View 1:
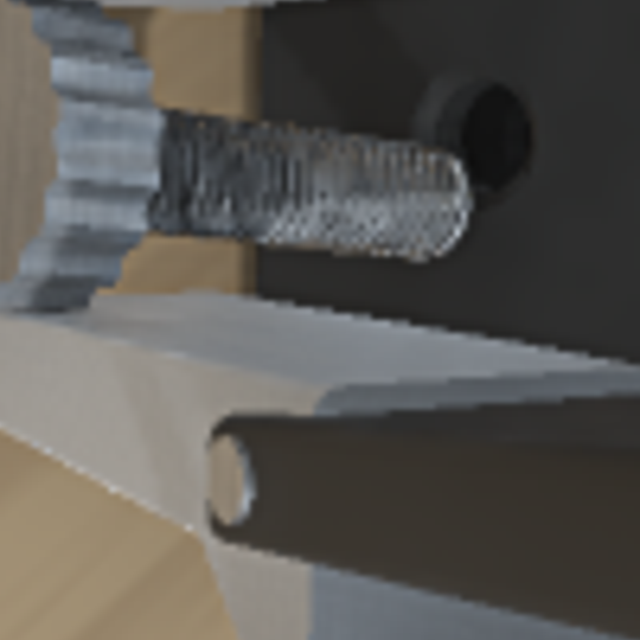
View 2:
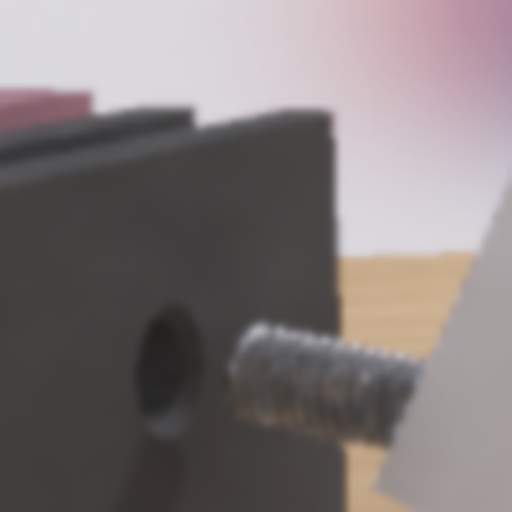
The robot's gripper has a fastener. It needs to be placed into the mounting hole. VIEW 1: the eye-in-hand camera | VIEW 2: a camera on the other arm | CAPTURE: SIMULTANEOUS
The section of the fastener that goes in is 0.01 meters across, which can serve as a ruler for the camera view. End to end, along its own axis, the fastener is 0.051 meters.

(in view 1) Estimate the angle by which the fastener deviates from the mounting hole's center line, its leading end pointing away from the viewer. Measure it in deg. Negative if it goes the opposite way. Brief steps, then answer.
Leading end at (429, 203)
30 mm back along its center line: (177, 172)
If it were straight, that would be at (214, 203)
The difference has a component of 40.8 px away from the viewer
At about 10.07 px/mm, that's 40.8 / 10.07 = 4.1 mm
Its back end leans asin(4.1 / 30) = 8° that way, so its leading end points toward the viewer
Answer: -8

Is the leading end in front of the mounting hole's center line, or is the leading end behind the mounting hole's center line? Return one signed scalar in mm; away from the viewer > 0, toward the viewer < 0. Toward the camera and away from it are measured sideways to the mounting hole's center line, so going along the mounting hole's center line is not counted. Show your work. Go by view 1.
View 1: leading end at (429, 203), mounting hole at (473, 136)
View 2: leading end at (251, 372), mounting hole at (170, 371)
Let g be the gap along the axis, d the offset away from view 1's camera, and s the offset downward in view 1
s ≈ 5.9 mm
In view 1 it looks 3.6 mm out along the axis: 0.53 g + 0.85 d - 0.03 s = 3.6
In view 2 it looks 7.6 mm out along the axis: 0.88 g + 0.1 d + 0.46 s = 7.6
Solving: g = 5.4 mm, d = 1.1 mm
Answer: 1.1

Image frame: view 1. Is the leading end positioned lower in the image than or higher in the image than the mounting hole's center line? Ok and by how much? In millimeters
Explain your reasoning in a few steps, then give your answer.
Leading end at (429, 203), mounting hole at (473, 136)
Gap along the axis ≈ 5.4 mm
Pushed straight in, it lands at (462, 203)
Its miss has a component of 66.8 px toward the bottom of the picture
Scale that way ≈ 11.23 px/mm
Offset = 66.8 / 11.23 = 5.9 mm
Answer: lower, 5.9 mm

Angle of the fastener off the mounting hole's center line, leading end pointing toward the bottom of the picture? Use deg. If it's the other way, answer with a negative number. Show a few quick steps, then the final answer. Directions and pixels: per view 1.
Leading end at (429, 203)
30 mm back along its center line: (177, 172)
If it were straight, that would be at (214, 203)
The difference has a component of 29.7 px toward the top of the picture
At about 13.05 px/mm, that's 29.7 / 13.05 = 2.3 mm
Its back end leans asin(2.3 / 30) = 4° that way, so its leading end points toward the bottom of the picture
Answer: 4

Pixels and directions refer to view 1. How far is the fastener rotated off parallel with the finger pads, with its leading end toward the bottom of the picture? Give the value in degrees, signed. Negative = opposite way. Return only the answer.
6
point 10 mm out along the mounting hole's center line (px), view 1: (411, 133)
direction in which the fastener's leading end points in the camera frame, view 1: [0.78, 0.10, 0.61]
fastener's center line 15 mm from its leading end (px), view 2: (387, 401)
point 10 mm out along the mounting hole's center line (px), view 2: (266, 375)
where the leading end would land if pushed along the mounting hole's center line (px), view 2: (200, 370)
